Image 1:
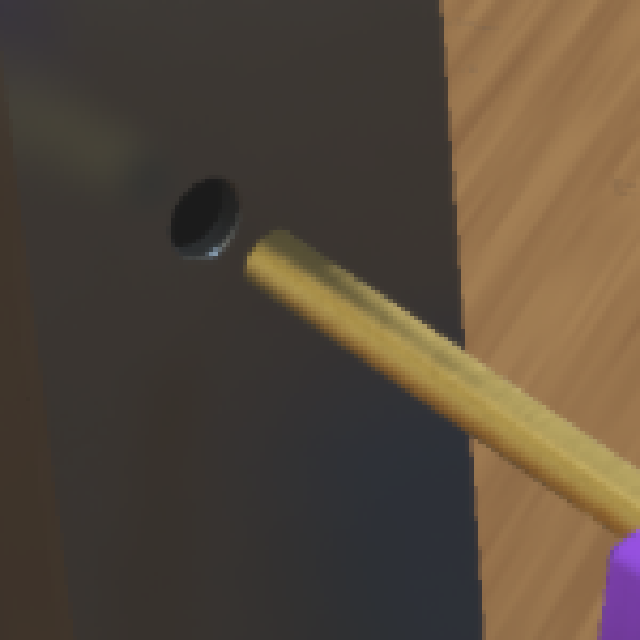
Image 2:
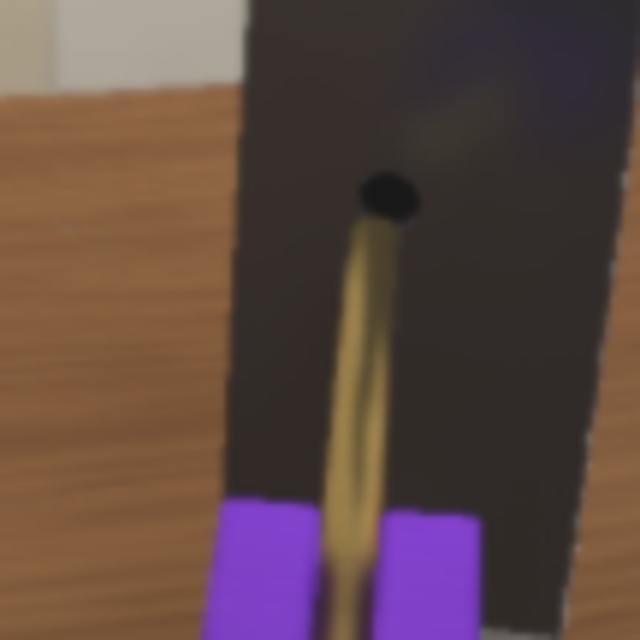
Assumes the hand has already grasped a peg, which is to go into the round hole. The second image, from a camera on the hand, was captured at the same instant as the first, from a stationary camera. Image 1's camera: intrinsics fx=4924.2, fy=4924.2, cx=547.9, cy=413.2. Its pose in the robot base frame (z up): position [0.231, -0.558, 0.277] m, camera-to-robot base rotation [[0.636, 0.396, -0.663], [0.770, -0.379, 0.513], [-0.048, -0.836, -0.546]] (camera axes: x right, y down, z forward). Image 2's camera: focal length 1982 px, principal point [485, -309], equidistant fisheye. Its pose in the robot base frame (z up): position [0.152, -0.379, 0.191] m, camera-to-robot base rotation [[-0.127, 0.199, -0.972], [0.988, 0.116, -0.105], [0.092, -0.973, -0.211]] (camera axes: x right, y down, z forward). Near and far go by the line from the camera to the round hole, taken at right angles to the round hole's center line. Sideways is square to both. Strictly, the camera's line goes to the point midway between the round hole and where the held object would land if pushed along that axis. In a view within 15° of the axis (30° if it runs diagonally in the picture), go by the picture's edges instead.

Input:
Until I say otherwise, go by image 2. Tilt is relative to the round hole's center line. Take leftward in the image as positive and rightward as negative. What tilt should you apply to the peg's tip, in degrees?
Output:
-11°

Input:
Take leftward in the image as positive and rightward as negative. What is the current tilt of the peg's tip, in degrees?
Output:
11°

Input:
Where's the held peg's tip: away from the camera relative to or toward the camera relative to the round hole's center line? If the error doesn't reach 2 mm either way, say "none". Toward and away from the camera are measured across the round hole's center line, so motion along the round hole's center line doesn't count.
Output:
none

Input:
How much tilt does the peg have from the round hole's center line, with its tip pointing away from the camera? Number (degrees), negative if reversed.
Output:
-9
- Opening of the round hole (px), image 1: [206, 219]
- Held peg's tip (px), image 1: [265, 255]
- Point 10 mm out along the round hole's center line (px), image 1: [295, 275]
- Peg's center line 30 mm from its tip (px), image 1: [599, 483]
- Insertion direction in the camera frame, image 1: [-0.64, -0.40, 0.66]
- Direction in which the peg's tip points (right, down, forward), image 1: [-0.73, -0.50, 0.47]
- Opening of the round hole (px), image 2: [388, 202]
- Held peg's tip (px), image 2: [374, 234]
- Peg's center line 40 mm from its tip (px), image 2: [347, 577]
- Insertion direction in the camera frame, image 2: [0.13, -0.20, 0.97]
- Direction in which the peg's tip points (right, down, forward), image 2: [0.01, -0.40, 0.92]
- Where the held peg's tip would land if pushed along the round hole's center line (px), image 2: [388, 201]
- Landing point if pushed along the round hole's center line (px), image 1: [205, 218]
